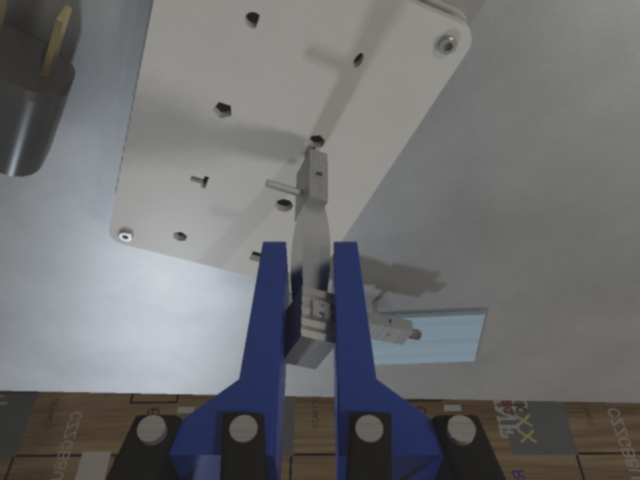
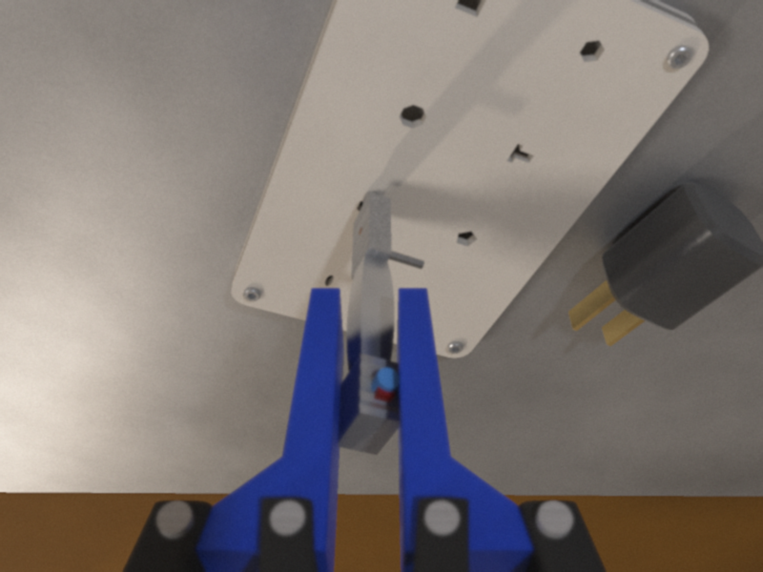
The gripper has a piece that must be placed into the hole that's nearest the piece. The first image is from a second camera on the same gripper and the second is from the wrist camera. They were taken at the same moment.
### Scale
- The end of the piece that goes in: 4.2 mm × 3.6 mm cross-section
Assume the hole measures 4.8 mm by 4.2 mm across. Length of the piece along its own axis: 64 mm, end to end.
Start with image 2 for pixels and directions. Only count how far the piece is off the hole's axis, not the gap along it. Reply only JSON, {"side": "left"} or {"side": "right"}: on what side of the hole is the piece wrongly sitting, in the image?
{"side": "right"}
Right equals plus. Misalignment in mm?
1 mm
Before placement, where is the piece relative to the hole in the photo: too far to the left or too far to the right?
It's too far to the right.
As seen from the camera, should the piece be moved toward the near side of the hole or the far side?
far
